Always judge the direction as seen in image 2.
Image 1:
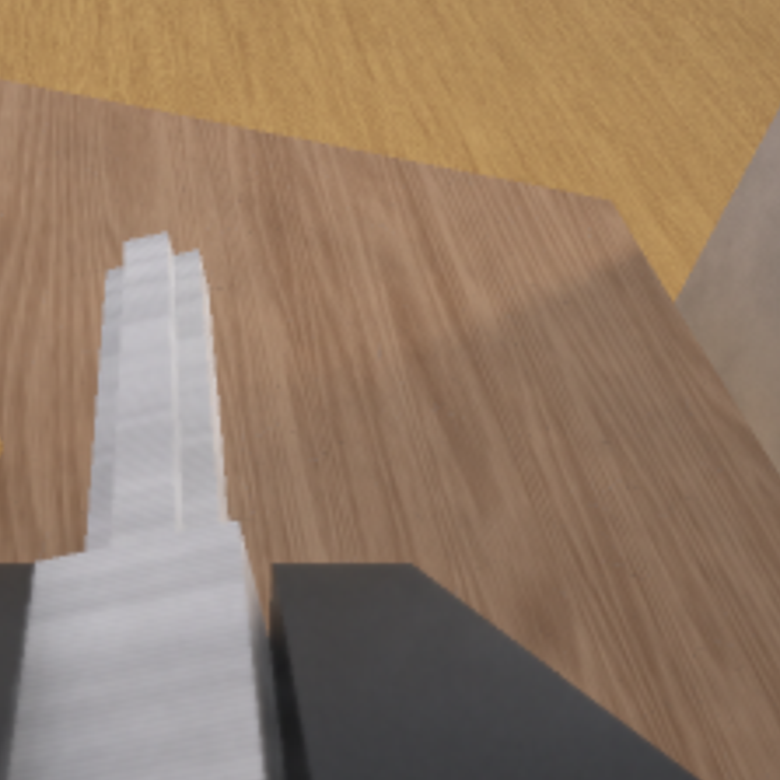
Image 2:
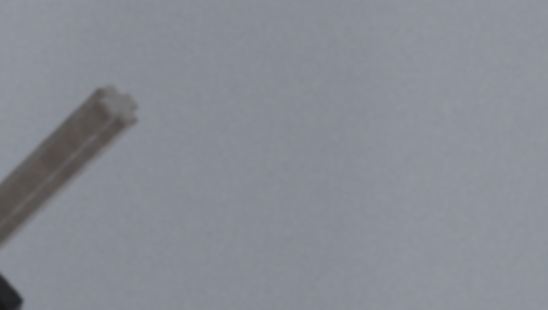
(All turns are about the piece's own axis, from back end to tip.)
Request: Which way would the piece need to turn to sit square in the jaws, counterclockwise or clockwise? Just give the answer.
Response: Counterclockwise
